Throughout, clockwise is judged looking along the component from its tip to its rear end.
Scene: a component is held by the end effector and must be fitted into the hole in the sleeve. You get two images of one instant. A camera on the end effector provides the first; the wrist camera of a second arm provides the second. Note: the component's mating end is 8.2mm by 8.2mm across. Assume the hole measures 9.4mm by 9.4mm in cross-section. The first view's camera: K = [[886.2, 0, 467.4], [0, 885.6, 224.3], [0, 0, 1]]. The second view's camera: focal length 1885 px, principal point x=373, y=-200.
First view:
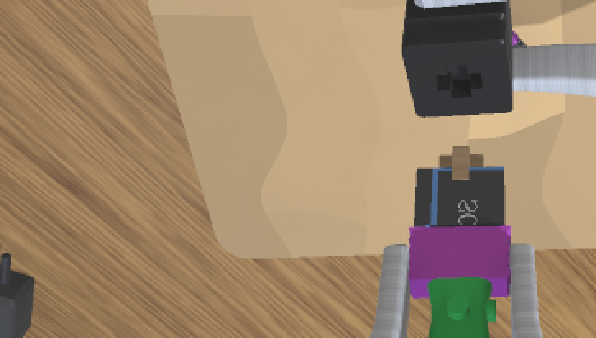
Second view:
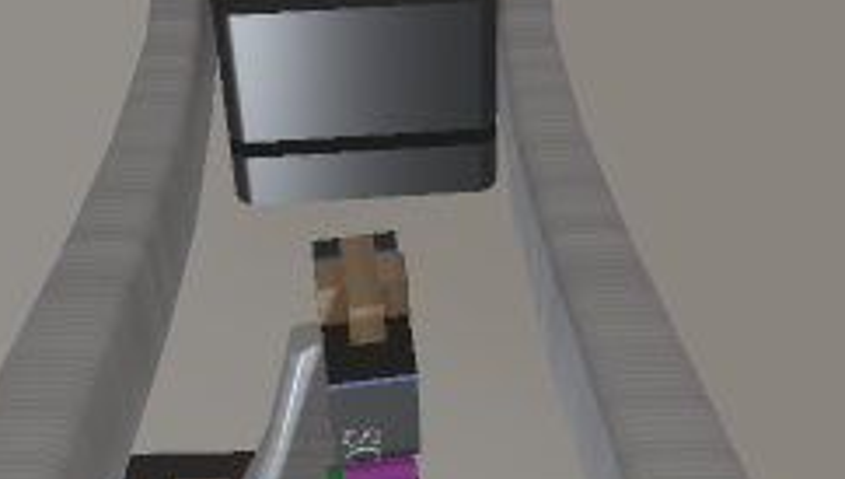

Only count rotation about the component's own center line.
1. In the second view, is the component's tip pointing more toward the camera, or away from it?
toward
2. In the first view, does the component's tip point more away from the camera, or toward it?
away
